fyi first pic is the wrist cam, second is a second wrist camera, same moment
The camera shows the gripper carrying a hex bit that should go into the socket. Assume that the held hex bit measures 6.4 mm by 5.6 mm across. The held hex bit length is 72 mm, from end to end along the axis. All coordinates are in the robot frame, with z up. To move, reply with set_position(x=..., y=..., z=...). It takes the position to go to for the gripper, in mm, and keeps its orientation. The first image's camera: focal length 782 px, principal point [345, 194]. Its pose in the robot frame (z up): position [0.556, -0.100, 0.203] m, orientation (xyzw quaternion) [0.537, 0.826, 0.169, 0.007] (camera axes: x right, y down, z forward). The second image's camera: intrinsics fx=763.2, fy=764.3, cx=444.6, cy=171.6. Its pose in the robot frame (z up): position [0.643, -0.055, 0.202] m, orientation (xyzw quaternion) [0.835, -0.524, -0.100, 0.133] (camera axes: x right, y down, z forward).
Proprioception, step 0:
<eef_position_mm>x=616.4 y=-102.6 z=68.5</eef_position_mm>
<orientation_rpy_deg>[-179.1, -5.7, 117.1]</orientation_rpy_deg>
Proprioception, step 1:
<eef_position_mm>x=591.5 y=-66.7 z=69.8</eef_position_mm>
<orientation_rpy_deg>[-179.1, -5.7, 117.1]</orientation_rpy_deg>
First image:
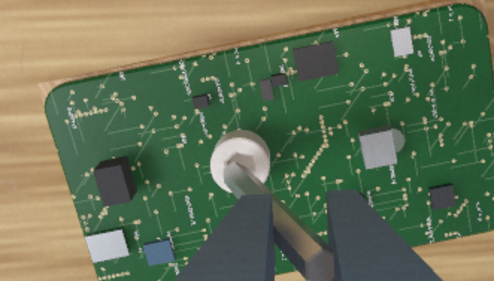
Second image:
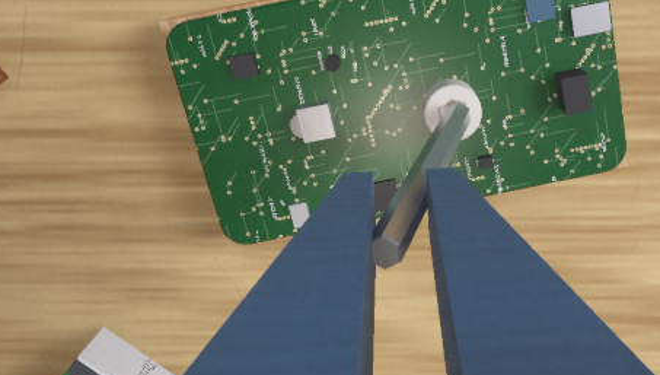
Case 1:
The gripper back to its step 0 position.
set_position(x=616.4, y=-102.6, z=68.5)
